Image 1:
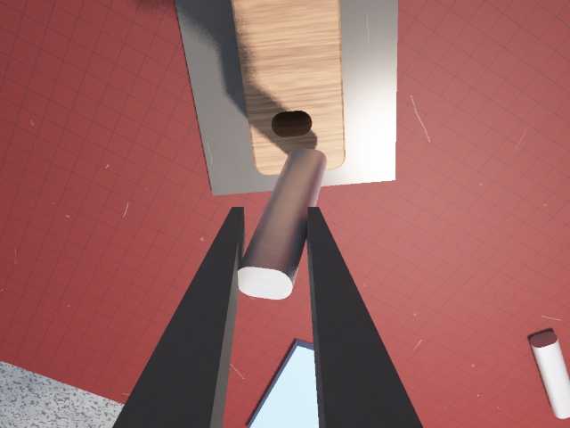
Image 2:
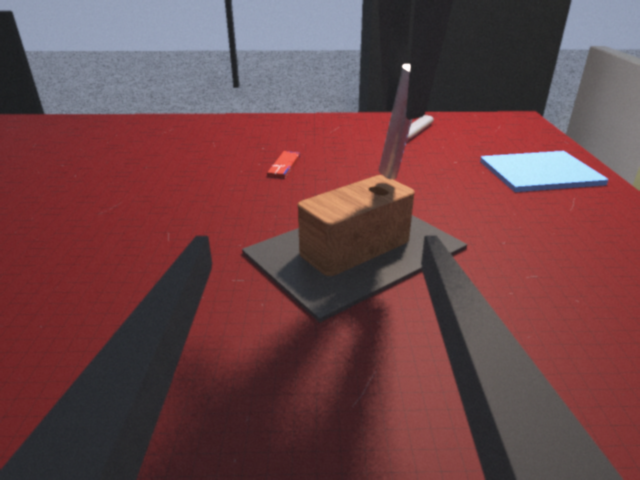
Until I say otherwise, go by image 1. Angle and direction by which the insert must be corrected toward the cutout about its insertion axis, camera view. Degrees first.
5.6° counterclockwise
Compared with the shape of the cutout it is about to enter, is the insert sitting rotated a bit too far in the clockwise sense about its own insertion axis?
Yes
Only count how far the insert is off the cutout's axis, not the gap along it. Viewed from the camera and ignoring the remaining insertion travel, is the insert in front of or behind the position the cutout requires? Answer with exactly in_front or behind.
behind
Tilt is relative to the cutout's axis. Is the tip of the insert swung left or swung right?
It's swung right.
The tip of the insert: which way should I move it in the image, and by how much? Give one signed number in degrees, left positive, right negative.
11.3°
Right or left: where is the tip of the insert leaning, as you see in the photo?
right
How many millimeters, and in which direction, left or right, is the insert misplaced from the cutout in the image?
4.9 mm, right
